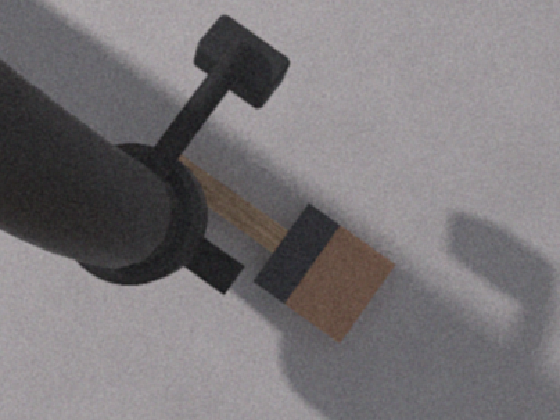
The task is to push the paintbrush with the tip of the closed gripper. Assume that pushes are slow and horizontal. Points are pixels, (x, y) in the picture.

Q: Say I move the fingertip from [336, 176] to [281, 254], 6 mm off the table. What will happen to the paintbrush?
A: It slides along with almost no turn.
